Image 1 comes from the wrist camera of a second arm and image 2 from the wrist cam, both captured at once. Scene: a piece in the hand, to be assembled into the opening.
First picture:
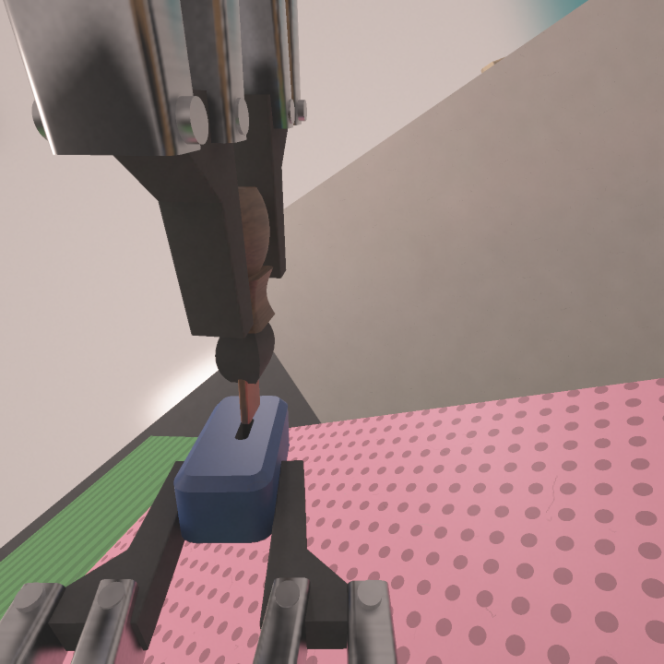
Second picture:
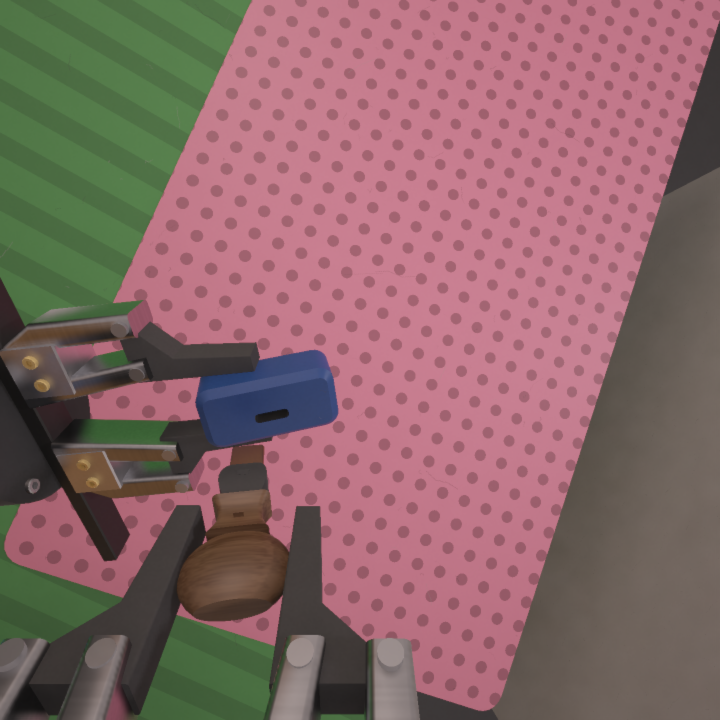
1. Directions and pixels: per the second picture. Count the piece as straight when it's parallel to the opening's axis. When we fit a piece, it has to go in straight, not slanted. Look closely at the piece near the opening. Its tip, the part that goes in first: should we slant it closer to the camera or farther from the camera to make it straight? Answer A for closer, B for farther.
B
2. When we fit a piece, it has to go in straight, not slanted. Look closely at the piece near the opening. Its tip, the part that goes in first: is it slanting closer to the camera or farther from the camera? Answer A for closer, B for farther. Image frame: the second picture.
A
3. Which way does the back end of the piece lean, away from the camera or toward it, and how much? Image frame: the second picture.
Away from the camera, 1.7 degrees.
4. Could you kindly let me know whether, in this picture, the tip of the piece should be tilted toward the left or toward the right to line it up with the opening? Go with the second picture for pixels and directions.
The tip should be tilted toward the left.
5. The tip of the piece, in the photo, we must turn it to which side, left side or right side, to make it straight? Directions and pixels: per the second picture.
left
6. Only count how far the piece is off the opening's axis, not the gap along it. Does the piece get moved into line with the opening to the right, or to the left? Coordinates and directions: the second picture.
right
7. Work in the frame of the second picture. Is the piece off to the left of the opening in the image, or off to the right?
It's off to the left.
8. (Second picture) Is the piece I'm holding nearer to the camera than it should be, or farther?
It's farther than it should be.
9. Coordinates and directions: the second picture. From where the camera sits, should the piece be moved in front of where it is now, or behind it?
in front
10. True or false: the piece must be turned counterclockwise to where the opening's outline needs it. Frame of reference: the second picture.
True
